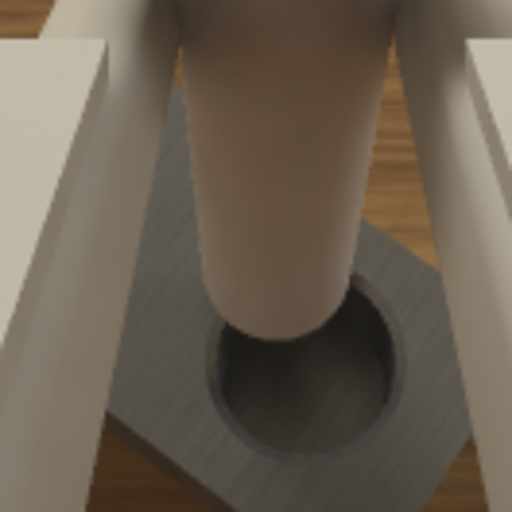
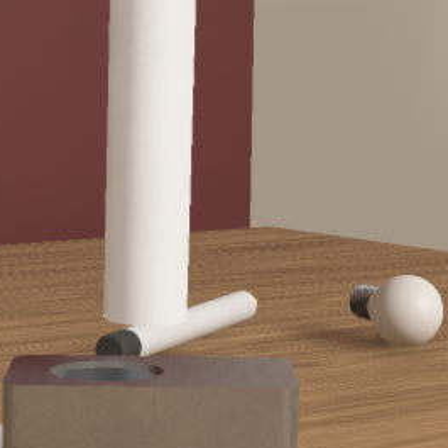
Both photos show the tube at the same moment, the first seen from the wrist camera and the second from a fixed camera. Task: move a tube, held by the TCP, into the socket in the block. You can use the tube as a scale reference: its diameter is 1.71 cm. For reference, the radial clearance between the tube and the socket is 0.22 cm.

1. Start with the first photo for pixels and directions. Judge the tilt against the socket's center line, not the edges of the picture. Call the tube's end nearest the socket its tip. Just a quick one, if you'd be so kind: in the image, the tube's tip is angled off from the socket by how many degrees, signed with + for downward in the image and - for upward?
+2°

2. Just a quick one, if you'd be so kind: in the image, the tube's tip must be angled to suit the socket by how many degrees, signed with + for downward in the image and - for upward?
-2°

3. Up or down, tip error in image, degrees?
Down 2°

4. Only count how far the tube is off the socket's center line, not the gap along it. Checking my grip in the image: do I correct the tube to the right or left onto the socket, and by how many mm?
Right, 3.4 mm

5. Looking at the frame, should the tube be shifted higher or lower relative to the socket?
Lower

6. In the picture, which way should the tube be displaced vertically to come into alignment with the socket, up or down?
Down
